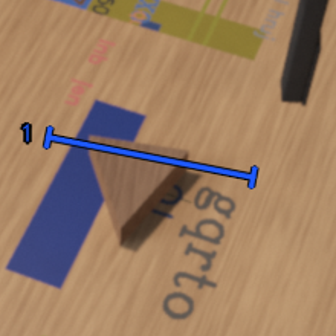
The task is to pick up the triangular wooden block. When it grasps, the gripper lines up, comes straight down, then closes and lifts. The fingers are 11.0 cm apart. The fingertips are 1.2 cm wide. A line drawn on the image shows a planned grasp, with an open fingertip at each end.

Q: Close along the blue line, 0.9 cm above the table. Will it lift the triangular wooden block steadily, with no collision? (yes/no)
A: yes
